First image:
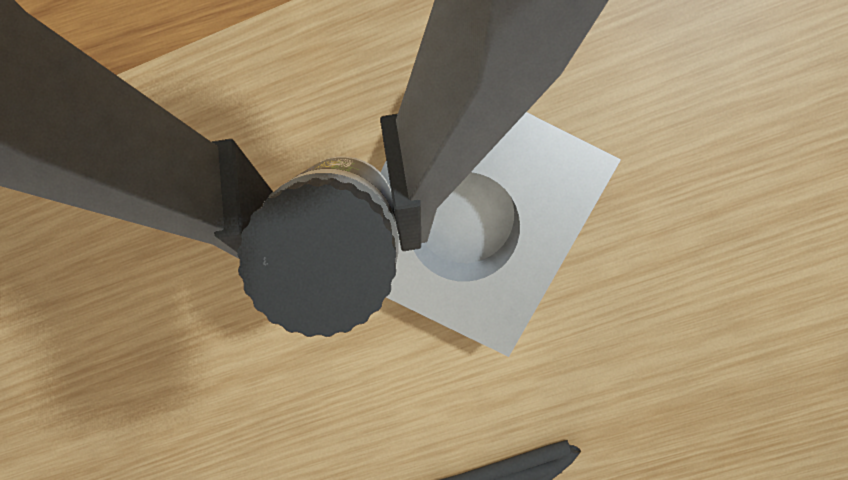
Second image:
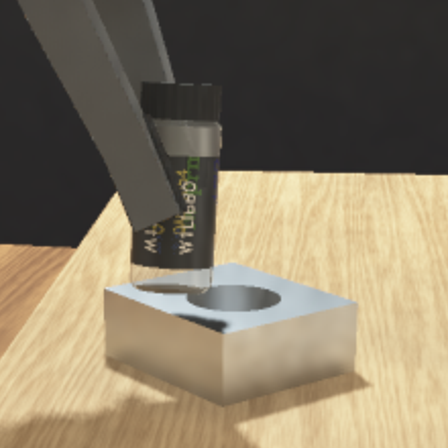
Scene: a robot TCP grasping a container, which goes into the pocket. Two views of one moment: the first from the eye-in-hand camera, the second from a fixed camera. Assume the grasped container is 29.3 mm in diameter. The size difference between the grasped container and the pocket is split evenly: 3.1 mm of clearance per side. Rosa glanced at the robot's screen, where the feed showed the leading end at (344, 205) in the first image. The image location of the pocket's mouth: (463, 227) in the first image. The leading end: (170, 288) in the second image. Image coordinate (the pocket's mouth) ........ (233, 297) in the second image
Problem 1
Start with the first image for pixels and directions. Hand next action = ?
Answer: Swing the container's back end 8° to the left, pivoting on its leading end. Move the container 36 mm to the right and 9 mm toward the bottom of the picture. Then push it straight in.
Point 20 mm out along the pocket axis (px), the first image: (463, 241)
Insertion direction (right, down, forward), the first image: [0.07, -0.21, 0.97]
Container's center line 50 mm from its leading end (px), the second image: (178, 146)
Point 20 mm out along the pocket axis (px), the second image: (234, 246)
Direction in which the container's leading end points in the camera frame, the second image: [-0.05, 0.98, 0.19]
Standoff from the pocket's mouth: 11 mm
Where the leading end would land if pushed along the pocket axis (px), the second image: (170, 319)
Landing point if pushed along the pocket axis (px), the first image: (351, 199)
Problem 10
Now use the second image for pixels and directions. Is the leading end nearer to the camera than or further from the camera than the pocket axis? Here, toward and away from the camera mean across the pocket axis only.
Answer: Nearer
